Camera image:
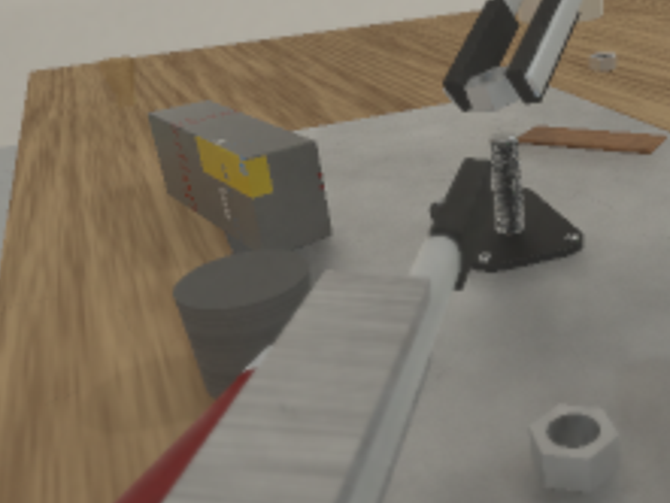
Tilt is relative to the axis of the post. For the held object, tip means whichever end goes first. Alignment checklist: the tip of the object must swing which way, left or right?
left
